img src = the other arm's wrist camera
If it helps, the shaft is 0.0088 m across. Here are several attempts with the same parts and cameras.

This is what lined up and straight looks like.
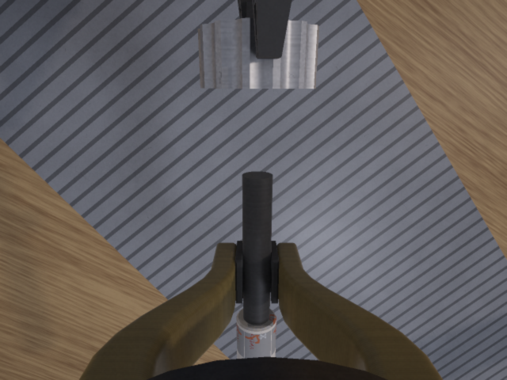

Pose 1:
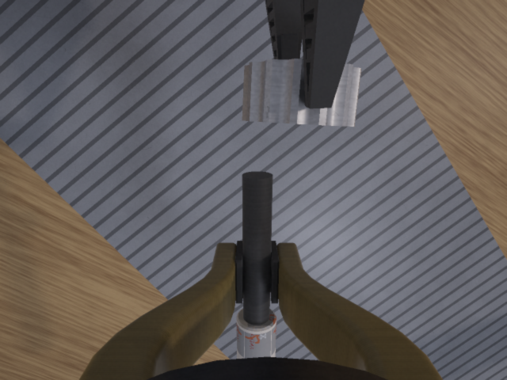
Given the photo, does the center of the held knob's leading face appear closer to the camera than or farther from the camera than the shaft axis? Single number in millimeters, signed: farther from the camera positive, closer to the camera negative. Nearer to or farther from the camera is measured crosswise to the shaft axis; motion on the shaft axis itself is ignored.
1.1
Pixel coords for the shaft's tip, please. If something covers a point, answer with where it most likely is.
(257,175)
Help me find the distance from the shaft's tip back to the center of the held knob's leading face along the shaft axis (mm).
14.4 mm

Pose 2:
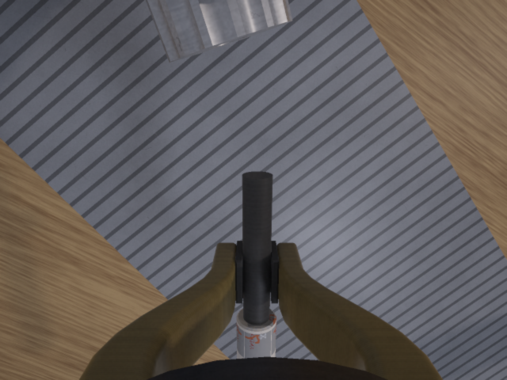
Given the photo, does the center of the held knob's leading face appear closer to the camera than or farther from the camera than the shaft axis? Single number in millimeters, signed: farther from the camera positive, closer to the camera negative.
-6.6
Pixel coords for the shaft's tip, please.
(257,175)
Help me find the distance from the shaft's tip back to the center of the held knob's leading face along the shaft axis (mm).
33.8 mm

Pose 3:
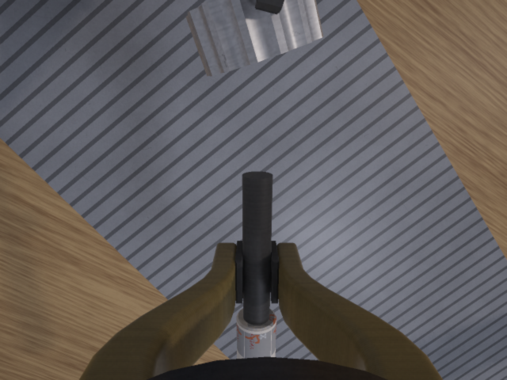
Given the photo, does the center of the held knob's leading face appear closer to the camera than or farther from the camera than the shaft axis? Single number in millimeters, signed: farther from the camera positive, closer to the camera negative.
-2.1
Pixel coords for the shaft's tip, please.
(257,175)
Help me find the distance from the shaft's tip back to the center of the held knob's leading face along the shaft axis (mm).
31.1 mm

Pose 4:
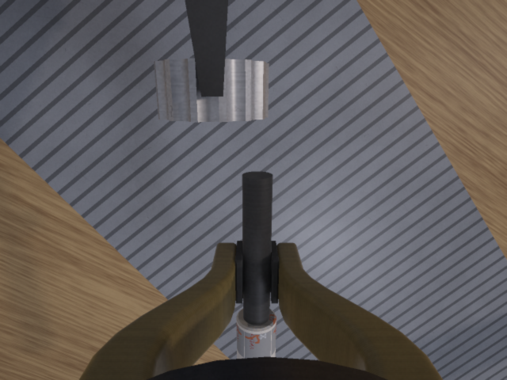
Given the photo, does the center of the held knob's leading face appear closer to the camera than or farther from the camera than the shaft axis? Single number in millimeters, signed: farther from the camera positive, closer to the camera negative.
3.4
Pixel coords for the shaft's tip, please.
(257,175)
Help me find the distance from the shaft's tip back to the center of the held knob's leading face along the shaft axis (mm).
15.8 mm

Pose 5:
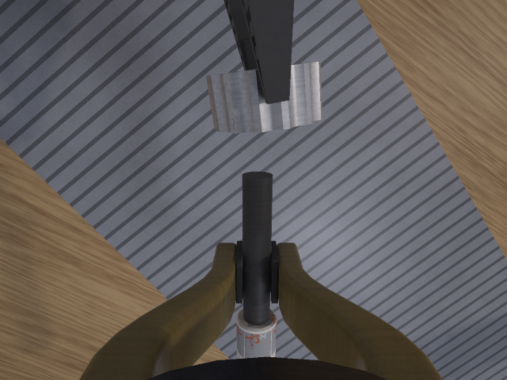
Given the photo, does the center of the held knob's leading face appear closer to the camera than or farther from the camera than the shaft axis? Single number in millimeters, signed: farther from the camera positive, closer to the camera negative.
2.7
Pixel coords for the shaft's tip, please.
(257,175)
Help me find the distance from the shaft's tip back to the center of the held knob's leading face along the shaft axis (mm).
14.6 mm

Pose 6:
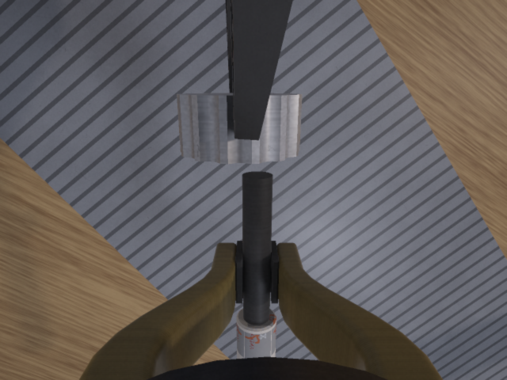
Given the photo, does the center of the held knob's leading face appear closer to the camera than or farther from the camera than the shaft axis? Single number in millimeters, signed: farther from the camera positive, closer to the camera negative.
-7.6
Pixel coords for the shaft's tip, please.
(257,175)
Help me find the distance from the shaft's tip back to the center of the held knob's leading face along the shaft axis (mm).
8.2 mm

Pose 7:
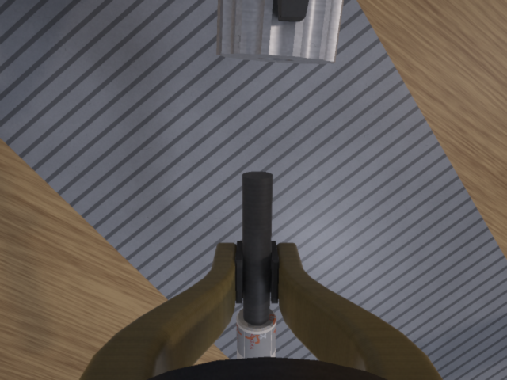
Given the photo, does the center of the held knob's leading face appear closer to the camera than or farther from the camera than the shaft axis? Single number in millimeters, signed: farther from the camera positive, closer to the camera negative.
-0.4
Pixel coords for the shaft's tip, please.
(257,175)
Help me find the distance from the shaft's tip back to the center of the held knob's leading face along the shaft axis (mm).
30.5 mm
